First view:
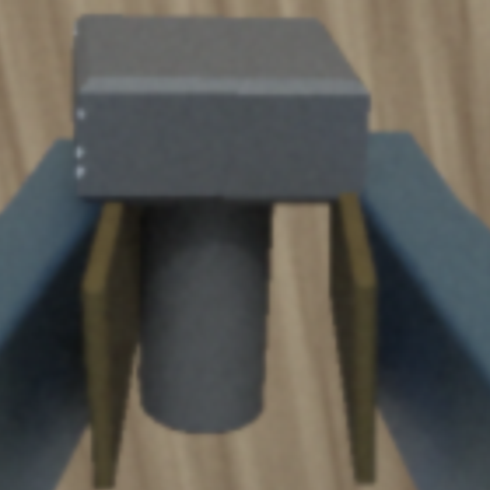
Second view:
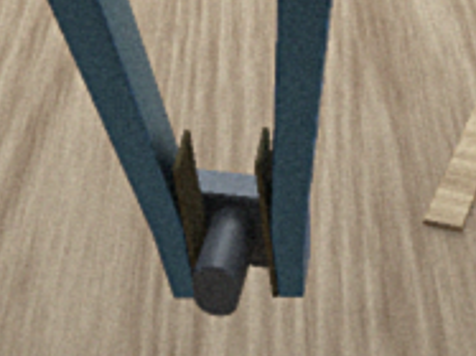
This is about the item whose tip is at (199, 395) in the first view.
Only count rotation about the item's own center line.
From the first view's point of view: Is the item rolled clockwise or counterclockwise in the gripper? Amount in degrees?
counterclockwise, 6.5 deg
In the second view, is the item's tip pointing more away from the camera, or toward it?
toward
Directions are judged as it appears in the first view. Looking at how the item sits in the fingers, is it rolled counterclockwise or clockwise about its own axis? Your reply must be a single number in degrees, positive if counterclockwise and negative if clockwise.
6.5
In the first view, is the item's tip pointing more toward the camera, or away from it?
away
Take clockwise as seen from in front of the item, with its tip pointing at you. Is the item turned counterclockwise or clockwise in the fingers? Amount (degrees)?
clockwise, 6.5 deg
